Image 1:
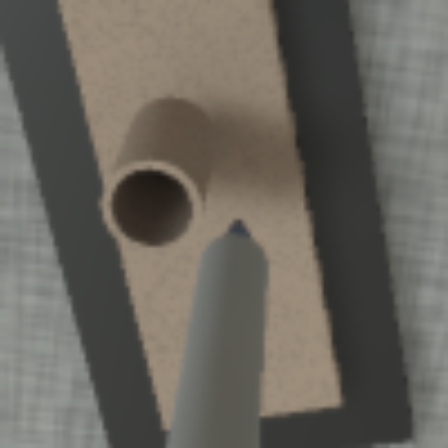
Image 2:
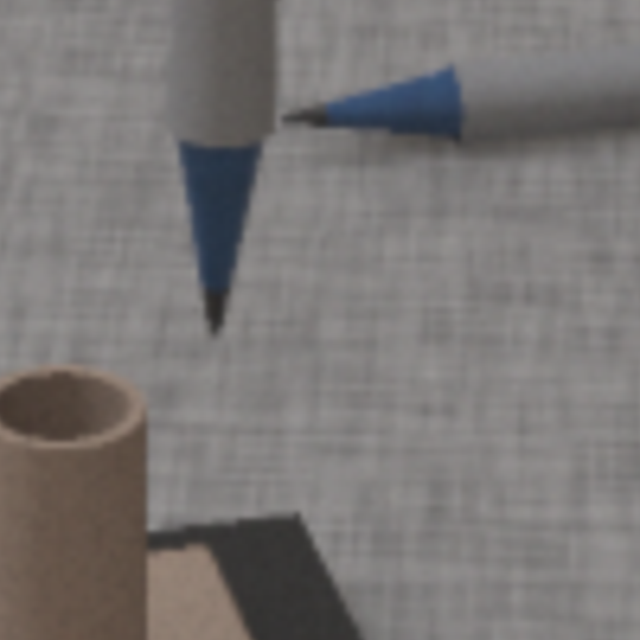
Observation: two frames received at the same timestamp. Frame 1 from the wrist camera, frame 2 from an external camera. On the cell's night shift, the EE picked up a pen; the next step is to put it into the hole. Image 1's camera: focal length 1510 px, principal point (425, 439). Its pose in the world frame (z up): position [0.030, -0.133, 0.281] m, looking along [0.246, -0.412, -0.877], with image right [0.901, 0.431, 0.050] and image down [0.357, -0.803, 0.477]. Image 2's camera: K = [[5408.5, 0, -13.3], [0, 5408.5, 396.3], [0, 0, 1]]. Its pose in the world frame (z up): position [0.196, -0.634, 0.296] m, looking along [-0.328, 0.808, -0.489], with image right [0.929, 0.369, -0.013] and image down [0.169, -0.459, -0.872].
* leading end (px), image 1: (239, 221)
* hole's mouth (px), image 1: (151, 208)
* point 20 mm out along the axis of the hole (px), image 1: (137, 253)
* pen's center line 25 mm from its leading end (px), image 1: (233, 275)
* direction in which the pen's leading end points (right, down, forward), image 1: [-0.07, -0.44, 0.90]
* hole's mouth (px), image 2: (60, 406)
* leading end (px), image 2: (214, 335)
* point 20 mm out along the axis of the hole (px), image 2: (58, 216)
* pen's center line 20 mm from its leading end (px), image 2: (220, 138)
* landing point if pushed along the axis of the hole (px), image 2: (214, 399)
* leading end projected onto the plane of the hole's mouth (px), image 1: (241, 206)

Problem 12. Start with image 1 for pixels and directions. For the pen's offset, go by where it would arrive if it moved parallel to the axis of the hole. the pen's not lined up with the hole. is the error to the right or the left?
to the right

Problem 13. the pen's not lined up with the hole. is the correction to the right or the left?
to the left
